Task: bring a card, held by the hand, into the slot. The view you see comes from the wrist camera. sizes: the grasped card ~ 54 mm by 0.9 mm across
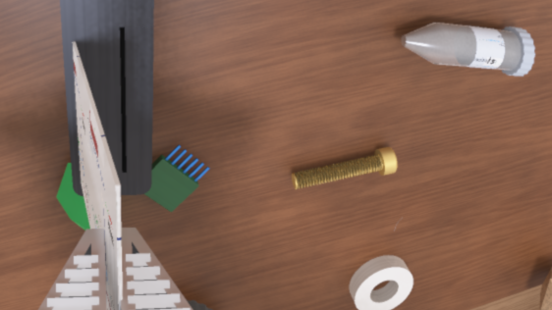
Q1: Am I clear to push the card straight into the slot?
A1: Not yet. Tilt the card's rear end 7.7° left, pivoting on its leading end. Shift the card 15.3 mm right and 4.4 mm toward the camera. Then guide it straight in.
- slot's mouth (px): (123, 104)
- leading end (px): (78, 116)
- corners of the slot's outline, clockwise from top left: (119, 29), (124, 28), (126, 170), (122, 171)
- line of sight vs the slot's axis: 25.1°
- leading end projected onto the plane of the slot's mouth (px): (78, 116)
